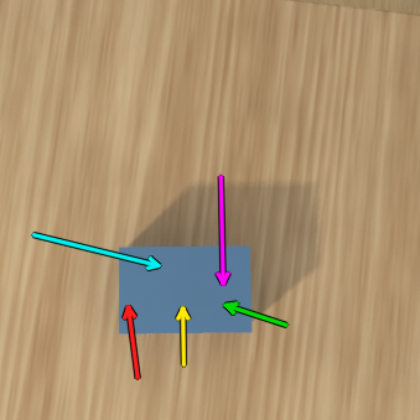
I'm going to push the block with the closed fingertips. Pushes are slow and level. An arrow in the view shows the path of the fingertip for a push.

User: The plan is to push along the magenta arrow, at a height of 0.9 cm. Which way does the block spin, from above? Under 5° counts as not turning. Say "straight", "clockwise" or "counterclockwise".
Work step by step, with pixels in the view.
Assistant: The push goes from [220, 176] to [223, 283].
In the view, it goes mostly down.
The center of mass is at [183, 289].
The push's line passes right of the center of mass.
Pushing down, right of the center of mass, turns it clockwise.
Answer: clockwise
